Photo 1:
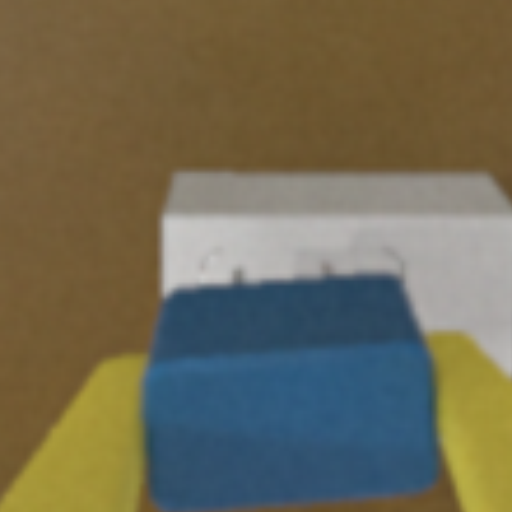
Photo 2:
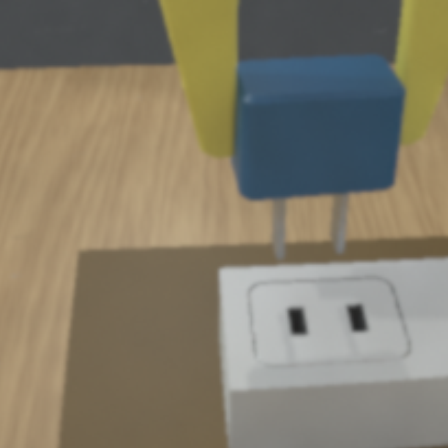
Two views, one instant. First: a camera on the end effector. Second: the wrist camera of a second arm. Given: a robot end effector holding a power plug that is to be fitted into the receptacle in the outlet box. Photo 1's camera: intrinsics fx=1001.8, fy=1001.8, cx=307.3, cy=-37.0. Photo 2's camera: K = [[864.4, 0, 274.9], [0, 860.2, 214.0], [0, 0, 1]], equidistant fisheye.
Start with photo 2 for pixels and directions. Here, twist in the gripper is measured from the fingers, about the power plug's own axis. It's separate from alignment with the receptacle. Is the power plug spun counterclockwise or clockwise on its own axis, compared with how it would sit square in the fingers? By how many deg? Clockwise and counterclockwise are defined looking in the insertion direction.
0 degrees

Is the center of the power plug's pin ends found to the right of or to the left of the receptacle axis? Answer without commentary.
left

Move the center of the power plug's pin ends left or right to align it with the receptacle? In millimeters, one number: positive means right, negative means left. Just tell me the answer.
5.5

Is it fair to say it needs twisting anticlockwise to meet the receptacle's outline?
No

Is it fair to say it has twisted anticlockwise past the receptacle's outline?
Yes

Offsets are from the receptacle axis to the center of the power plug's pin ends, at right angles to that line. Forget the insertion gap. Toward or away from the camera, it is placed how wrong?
Too far away from the camera

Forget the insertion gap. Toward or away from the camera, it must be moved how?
Toward the camera

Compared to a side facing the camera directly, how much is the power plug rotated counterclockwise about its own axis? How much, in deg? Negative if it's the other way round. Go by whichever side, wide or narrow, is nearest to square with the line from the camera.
14

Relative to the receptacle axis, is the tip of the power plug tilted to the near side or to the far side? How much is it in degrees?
near side, 1 degree
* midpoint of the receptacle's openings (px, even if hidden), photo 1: [301, 329]
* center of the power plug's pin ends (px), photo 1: [283, 285]
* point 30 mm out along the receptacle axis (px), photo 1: [312, 434]
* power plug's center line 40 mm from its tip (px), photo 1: [292, 430]
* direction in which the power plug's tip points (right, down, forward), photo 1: [-0.05, -0.06, 1.00]
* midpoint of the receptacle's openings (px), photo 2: [327, 319]
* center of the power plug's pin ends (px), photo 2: [307, 248]
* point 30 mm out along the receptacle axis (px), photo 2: [338, 204]
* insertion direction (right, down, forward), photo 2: [-0.03, 0.80, 0.60]
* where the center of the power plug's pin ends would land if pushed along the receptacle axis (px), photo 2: [304, 284]
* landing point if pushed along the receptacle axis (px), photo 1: [281, 258]

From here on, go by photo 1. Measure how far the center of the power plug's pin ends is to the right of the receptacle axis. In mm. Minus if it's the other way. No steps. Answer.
-2.2
